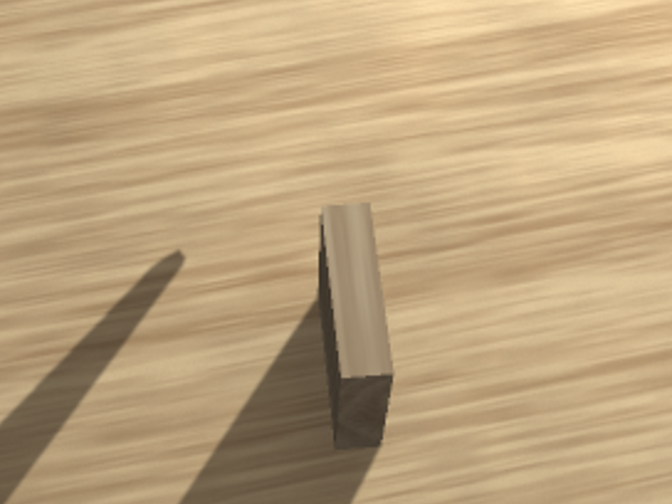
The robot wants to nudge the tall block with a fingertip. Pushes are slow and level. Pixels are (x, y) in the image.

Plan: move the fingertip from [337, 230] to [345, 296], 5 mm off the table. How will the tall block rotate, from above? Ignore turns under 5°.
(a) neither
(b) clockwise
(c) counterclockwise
a
